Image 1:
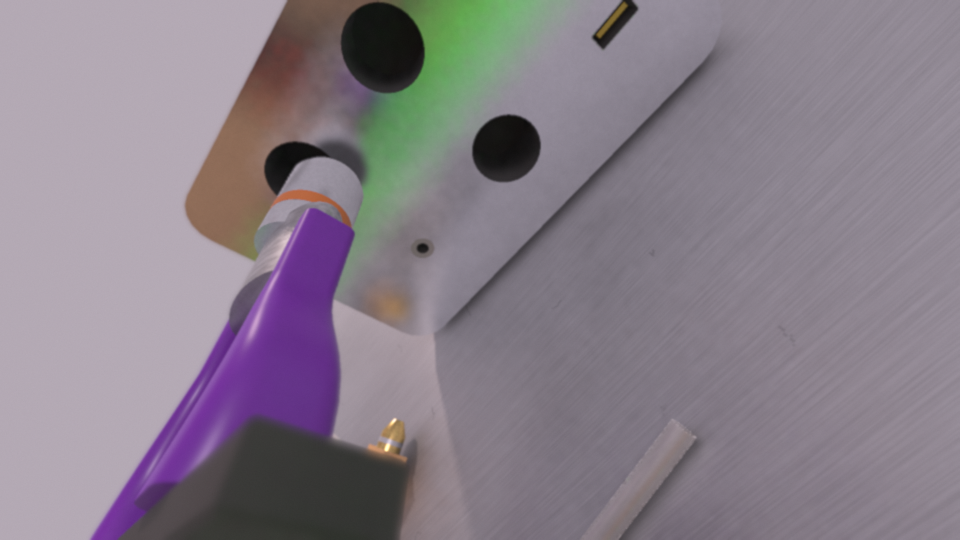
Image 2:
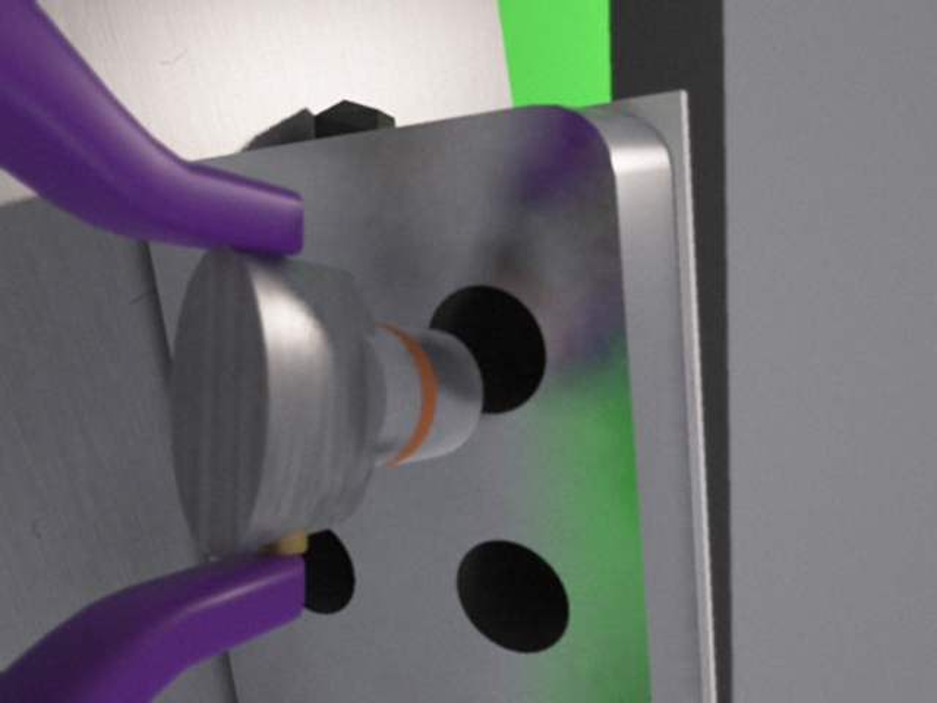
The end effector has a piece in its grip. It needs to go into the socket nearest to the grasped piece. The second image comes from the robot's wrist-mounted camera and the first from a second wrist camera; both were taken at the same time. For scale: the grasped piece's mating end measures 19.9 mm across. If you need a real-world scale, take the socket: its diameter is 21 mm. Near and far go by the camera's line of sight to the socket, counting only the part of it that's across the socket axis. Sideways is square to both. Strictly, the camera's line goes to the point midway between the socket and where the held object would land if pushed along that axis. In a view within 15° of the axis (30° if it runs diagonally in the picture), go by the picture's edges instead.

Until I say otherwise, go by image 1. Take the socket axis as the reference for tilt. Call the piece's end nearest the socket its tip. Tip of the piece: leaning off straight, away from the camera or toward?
Toward

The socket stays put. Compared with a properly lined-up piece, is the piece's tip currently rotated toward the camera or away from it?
The tip is rotated 14.8° toward the camera.

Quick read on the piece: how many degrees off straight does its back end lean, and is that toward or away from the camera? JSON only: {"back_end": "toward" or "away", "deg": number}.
{"back_end": "away", "deg": 14.8}

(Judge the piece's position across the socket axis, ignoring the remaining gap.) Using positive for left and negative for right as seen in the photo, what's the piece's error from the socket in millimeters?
-7.4 mm

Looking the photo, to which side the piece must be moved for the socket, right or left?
Left
